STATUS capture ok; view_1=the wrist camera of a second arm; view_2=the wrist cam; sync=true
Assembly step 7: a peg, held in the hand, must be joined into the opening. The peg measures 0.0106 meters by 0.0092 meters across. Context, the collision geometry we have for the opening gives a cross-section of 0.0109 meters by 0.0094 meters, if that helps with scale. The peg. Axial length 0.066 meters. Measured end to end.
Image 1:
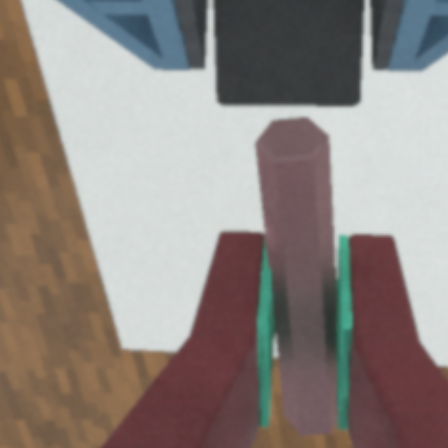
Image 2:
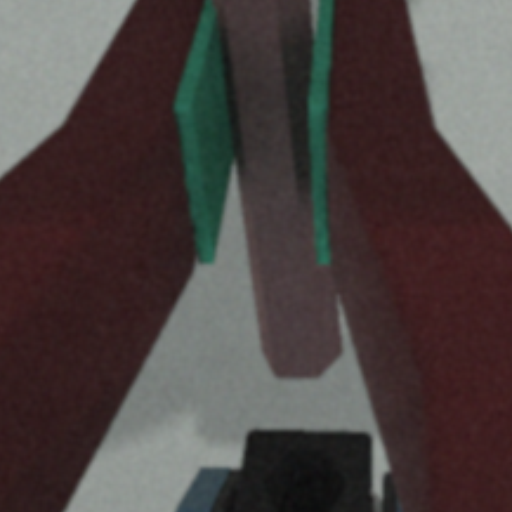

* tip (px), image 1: [292, 136]
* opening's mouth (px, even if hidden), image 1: [288, 78]
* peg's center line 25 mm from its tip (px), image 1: [301, 258]
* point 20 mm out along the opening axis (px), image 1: [288, 210]
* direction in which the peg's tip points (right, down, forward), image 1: [-0.07, -0.81, -0.58]
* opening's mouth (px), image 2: [304, 484]
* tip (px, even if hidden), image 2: [302, 354]
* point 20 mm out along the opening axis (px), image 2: [297, 390]
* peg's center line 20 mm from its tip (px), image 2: [287, 225]
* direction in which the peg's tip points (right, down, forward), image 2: [0.06, 0.91, 0.41]
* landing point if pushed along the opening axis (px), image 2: [306, 418]
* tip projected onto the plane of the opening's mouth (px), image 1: [292, 47]
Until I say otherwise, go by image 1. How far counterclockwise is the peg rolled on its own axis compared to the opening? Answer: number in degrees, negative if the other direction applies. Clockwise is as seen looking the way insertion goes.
-4
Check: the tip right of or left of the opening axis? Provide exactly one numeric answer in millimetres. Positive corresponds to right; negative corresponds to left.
+0.5
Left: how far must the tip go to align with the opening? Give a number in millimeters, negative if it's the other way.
+0.5
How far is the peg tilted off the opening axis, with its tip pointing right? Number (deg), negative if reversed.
-4
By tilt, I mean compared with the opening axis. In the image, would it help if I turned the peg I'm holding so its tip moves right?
Yes
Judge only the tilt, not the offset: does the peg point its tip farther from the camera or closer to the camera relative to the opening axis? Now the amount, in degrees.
10° closer
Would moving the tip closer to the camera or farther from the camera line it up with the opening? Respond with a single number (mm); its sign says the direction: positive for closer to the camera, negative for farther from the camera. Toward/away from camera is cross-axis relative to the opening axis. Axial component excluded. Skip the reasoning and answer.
+9.4
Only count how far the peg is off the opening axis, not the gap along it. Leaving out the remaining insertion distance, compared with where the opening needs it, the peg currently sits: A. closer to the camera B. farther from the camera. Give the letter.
B
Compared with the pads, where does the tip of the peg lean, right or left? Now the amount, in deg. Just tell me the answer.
3° left
